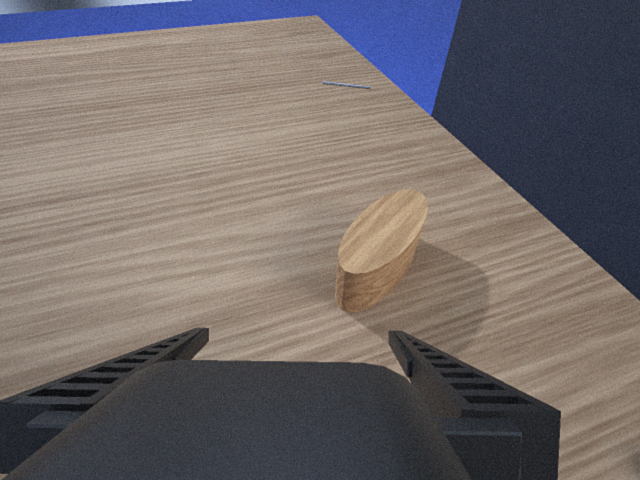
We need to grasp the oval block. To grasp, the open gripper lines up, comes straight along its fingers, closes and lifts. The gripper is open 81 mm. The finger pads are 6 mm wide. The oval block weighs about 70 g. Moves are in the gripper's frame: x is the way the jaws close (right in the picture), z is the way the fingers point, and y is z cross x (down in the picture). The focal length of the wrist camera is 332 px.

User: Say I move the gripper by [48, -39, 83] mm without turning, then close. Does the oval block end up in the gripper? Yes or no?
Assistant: Yes

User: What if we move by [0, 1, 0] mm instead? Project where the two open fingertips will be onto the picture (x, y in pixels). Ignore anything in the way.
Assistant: [209, 337] and [388, 340]

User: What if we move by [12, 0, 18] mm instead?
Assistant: [244, 323] and [404, 325]

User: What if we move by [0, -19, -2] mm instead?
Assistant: [208, 294] and [390, 296]

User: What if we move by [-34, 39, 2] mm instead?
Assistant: [138, 414] and [312, 416]

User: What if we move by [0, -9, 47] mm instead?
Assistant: [236, 293] and [372, 295]

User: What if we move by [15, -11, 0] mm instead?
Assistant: [242, 310] and [421, 312]
